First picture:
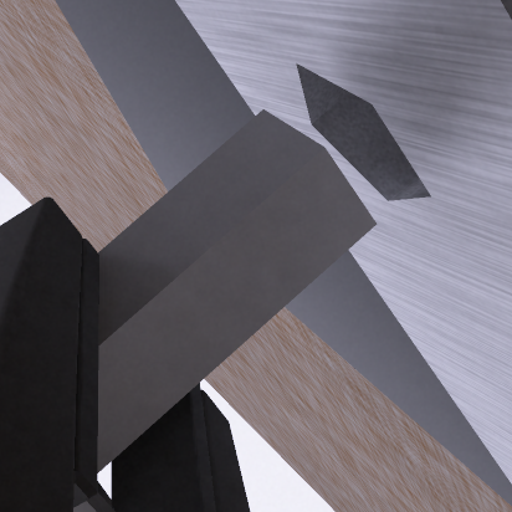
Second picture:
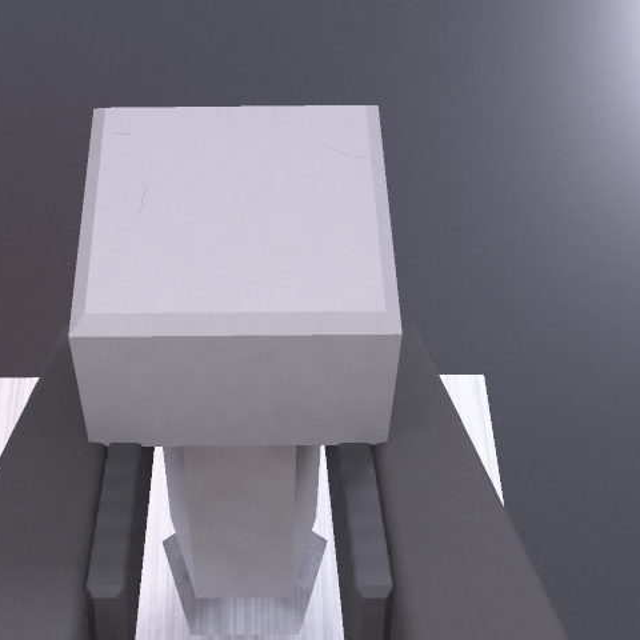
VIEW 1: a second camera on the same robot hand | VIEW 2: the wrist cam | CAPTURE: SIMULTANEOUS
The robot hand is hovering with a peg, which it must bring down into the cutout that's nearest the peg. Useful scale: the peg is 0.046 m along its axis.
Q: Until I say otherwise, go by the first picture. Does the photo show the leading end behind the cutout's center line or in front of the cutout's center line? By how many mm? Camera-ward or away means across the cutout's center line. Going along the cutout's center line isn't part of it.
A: 0.4 mm behind
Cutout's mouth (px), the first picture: (358, 138)
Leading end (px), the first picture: (317, 173)
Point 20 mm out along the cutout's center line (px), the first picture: (184, 291)
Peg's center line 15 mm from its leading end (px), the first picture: (186, 287)
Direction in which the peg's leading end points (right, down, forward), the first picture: [0.75, -0.65, 0.10]
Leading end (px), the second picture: (243, 538)
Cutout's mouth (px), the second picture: (244, 566)
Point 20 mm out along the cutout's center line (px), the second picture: (242, 456)
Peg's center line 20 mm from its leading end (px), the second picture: (240, 420)
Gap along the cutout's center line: 4.6 mm
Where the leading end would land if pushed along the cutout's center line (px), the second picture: (243, 561)
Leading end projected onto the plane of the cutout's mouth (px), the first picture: (356, 138)
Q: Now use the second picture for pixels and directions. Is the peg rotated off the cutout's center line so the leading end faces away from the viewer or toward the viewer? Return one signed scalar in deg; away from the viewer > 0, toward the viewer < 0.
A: -0.2
